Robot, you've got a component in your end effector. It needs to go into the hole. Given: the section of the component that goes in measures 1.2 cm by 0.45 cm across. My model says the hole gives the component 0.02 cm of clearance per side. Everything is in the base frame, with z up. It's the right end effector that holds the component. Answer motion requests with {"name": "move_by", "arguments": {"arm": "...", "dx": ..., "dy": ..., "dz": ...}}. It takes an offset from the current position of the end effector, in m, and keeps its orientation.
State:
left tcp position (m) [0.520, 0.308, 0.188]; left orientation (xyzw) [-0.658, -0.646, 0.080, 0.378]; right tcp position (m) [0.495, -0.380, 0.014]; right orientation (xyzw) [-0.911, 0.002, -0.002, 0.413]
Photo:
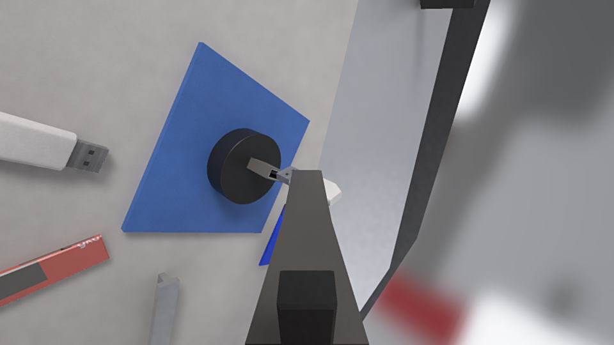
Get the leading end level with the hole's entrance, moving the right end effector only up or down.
{"name": "move_by", "arguments": {"arm": "right", "dx": 0.000, "dy": 0.000, "dz": -0.005}}
